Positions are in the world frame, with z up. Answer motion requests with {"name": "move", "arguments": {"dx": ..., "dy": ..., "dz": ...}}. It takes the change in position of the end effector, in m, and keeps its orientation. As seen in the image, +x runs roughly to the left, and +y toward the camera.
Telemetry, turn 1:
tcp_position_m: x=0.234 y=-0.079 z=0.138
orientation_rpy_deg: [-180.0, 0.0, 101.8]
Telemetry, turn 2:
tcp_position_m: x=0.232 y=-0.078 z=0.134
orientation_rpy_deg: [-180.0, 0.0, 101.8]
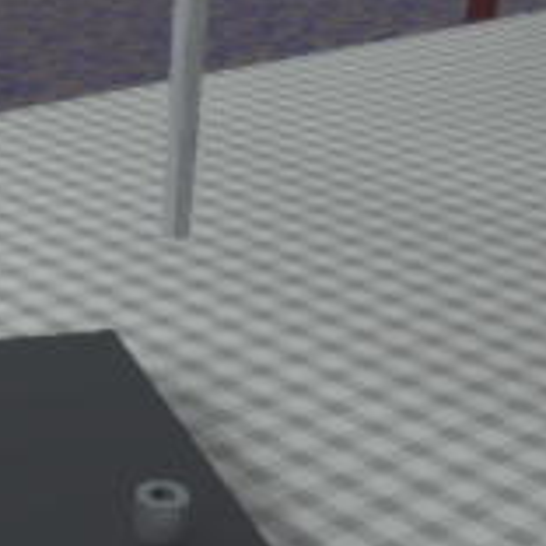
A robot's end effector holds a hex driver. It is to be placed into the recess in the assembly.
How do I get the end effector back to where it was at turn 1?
{"name": "move", "arguments": {"dx": 0.002, "dy": -0.001, "dz": 0.004}}
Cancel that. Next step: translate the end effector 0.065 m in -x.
{"name": "move", "arguments": {"dx": -0.065, "dy": 0.000, "dz": 0.000}}
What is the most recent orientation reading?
[-180.0, 0.0, 101.8]
